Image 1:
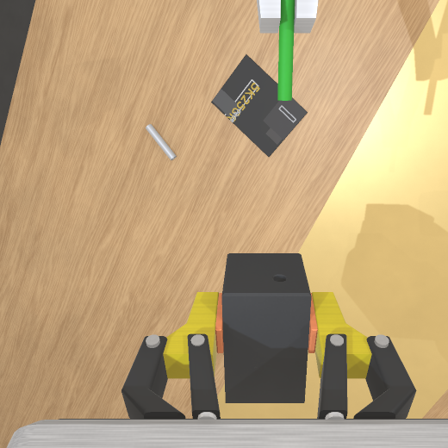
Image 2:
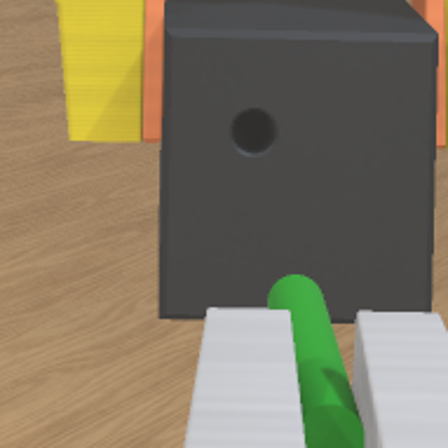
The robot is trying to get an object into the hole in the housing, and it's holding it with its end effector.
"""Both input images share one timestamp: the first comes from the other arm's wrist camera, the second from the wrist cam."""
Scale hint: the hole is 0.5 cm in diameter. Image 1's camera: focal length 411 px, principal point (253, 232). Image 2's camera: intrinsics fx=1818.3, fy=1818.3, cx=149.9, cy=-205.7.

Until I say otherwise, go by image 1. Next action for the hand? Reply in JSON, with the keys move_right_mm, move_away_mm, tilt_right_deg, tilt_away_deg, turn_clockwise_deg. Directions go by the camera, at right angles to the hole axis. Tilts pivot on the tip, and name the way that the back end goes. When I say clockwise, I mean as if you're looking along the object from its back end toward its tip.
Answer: {"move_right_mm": 0.0, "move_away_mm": -0.2, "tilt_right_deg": 0, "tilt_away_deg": 0, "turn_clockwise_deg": 0}
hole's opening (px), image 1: (279, 277)
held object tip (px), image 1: (284, 99)
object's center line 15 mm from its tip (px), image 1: (286, 48)
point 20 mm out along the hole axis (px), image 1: (281, 229)
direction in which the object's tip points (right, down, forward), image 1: [0.00, 0.92, 0.39]
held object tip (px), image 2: (295, 302)
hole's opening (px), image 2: (253, 132)
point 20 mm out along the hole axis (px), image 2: (263, 172)
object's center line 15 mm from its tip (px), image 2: (311, 365)
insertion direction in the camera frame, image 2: [0.01, -0.02, 1.00]
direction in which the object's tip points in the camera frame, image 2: [0.00, -0.02, 1.00]
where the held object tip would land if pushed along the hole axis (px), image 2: (253, 133)
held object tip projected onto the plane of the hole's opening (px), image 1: (279, 277)
